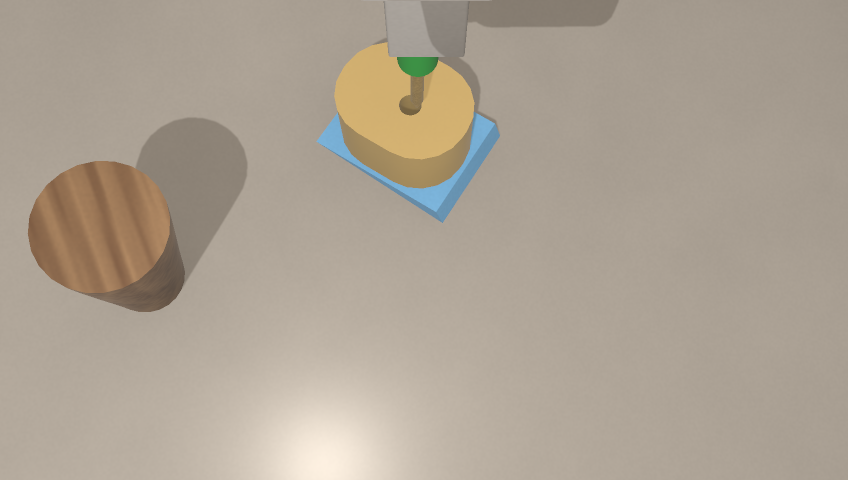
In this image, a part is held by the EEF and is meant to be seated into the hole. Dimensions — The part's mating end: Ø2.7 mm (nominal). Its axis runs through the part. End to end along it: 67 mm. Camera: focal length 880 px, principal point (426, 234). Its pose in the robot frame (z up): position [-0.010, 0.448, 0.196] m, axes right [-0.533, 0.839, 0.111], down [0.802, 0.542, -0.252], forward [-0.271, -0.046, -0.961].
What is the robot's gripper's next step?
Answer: Tilt the part's tail end 3 degrees away from the viewer, pivoting on its tip. Shift the part 1 mm to the left and 2 mm away from the viewer. Then slide it straight in.
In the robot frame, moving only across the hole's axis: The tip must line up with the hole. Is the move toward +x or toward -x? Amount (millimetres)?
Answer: -x, 1 mm
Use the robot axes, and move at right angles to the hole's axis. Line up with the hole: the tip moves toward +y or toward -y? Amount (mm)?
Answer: -y, 2 mm
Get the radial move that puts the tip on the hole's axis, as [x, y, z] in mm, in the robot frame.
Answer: [-0.7, -2.1, -0.3]
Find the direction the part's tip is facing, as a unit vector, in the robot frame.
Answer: [-0.04, 0.08, -1.00]
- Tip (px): (416, 107)
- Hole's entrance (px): (410, 105)
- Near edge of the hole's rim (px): (410, 115)
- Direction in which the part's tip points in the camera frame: [-0.02, 0.27, 0.96]
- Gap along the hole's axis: 3 mm
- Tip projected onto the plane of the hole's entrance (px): (416, 112)
